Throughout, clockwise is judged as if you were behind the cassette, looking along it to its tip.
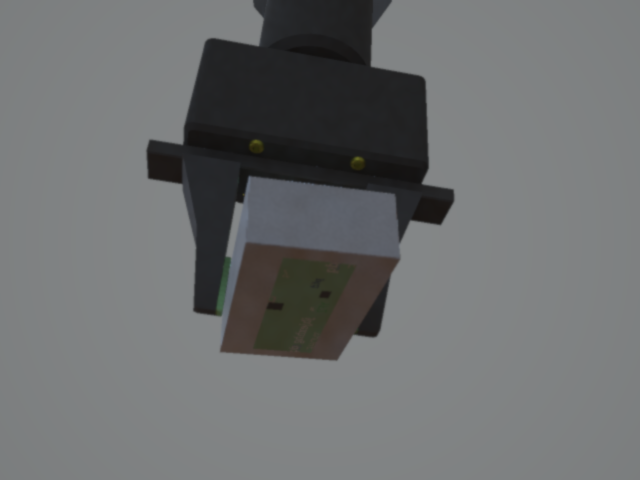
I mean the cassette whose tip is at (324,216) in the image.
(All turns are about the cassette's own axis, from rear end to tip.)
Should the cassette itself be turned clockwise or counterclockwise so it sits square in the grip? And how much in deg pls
Counterclockwise, 5°
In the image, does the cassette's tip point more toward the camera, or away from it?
Toward
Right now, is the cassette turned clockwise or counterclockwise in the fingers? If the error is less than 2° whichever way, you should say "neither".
Clockwise
